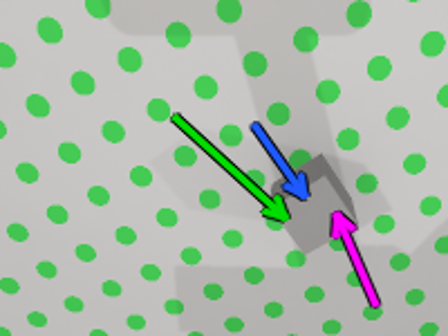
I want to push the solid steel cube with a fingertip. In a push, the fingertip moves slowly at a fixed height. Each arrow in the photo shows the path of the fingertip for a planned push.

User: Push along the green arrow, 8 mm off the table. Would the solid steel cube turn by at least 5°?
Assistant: Yes.
